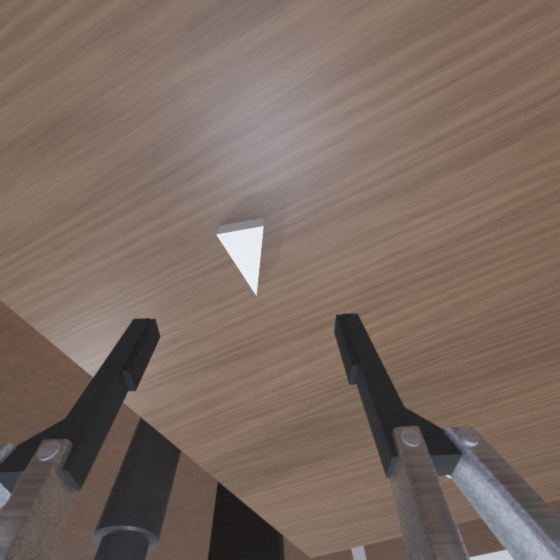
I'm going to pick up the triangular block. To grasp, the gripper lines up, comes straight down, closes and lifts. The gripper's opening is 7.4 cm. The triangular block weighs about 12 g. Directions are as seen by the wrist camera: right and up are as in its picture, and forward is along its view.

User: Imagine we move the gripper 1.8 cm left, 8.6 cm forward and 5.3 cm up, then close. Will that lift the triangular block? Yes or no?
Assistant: Yes
